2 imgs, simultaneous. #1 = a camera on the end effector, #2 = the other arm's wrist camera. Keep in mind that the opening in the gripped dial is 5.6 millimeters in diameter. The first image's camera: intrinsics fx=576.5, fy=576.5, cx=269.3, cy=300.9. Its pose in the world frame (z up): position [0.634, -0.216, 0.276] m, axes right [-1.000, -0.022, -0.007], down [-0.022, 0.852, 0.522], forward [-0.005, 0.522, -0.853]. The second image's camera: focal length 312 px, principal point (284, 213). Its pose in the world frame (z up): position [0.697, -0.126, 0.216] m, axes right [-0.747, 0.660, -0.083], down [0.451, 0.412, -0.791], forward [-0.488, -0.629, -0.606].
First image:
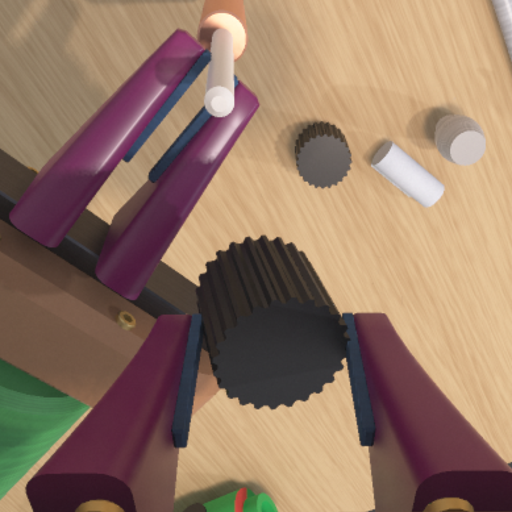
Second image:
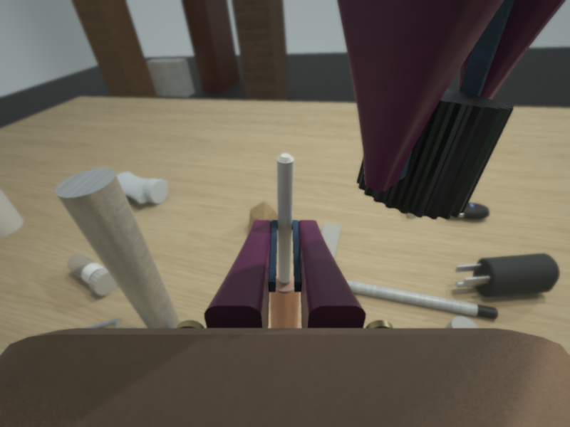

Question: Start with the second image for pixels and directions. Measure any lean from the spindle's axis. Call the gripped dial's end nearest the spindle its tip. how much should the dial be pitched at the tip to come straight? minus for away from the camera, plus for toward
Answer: -8°

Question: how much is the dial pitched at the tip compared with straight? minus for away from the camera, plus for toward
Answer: +8°

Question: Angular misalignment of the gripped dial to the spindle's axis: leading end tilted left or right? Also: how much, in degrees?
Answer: left, 5°

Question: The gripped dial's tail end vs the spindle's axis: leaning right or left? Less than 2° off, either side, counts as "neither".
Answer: right

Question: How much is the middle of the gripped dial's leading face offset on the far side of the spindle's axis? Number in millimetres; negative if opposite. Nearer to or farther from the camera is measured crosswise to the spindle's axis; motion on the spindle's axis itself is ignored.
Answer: -17
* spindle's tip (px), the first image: (219, 104)
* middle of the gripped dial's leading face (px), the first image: (256, 289)
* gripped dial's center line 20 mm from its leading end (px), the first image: (279, 348)
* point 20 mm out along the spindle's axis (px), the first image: (217, 144)
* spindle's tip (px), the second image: (285, 155)
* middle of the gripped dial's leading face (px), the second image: (408, 192)
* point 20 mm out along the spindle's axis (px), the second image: (285, 86)
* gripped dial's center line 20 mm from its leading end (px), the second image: (439, 106)
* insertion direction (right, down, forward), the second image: [0.00, 0.79, 0.61]
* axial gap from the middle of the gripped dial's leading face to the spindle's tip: 2 mm
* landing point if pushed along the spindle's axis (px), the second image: (406, 199)
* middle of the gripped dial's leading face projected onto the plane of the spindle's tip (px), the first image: (255, 283)
